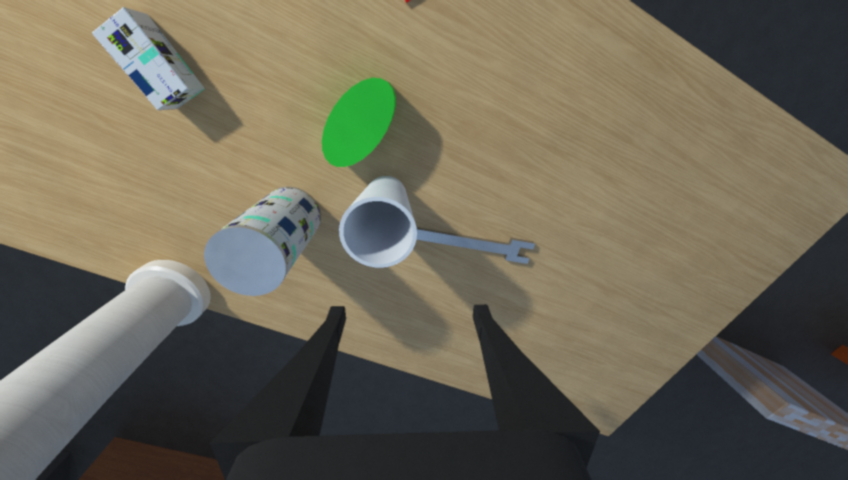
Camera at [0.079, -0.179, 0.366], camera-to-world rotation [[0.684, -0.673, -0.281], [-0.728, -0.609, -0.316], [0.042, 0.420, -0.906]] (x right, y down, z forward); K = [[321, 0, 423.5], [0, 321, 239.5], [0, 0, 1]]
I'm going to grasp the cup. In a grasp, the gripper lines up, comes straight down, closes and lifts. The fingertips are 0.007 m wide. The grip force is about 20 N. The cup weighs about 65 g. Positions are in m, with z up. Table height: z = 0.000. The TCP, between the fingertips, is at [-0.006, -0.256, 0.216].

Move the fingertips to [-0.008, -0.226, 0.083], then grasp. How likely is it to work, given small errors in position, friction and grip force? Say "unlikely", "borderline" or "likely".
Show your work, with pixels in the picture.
Open fingertips: [343, 205] and [423, 205]
Their height above the table: 0.083 m
Way in: clear.
The fingers overlap it by 0.029 m from their tips.
Width at the pads: 0.061 m
Once gripped, the pads press on it about 10° from head-on.
Weight: about 65 g
Center of mass: [383, 211], 0.016 m horizontally from the middle of where it's gripped
The pads can hold that.
Answer: likely

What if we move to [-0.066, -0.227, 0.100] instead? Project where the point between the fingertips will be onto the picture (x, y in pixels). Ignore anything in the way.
[342, 256]

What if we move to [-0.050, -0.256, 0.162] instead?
[371, 303]
